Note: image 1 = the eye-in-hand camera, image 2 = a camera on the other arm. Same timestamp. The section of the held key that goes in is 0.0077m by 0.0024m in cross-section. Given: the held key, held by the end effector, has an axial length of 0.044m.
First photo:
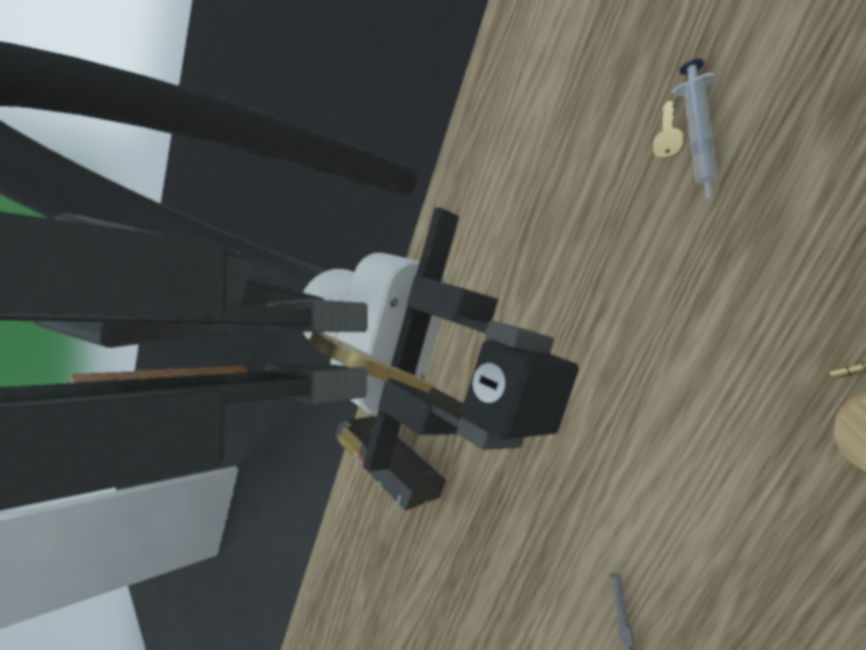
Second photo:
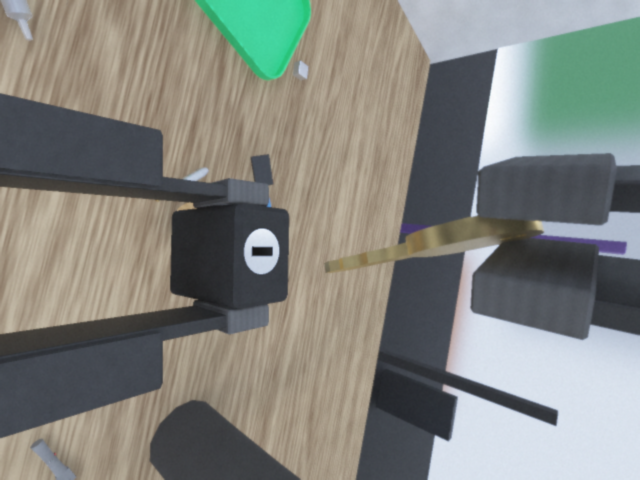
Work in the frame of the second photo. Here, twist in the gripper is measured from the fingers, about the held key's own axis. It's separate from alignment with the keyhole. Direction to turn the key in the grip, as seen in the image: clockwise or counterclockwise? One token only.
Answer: counterclockwise

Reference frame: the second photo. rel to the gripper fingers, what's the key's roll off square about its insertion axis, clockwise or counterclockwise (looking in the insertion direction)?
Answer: clockwise
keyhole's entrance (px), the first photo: (488, 382)
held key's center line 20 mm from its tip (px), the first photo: (386, 369)
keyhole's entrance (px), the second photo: (262, 251)

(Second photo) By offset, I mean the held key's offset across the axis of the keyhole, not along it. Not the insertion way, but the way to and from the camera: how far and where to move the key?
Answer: 3 mm farther from the camera

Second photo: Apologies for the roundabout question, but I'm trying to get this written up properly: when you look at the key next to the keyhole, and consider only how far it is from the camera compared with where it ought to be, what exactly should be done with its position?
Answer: Move it farther from the camera
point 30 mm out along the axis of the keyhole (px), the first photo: (432, 379)

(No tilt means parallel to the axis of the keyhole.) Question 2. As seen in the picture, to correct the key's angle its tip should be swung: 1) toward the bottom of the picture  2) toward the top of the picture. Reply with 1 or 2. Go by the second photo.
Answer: 2

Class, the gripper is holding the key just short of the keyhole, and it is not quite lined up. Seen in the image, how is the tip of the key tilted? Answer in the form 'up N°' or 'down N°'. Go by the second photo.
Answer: down 13.1°
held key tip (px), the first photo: (427, 386)
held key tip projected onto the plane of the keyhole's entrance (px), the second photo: (254, 262)
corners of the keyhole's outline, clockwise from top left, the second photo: (251, 246), (272, 246), (272, 256), (251, 256)
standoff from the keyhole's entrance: 28 mm
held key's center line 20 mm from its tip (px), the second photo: (402, 251)
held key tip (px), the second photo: (327, 268)
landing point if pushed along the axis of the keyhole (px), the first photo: (479, 388)
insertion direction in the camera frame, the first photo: [0.67, 0.13, 0.73]
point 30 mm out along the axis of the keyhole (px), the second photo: (342, 254)

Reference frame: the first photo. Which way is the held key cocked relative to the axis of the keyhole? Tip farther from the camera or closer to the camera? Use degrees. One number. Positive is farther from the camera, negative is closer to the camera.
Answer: 4.7
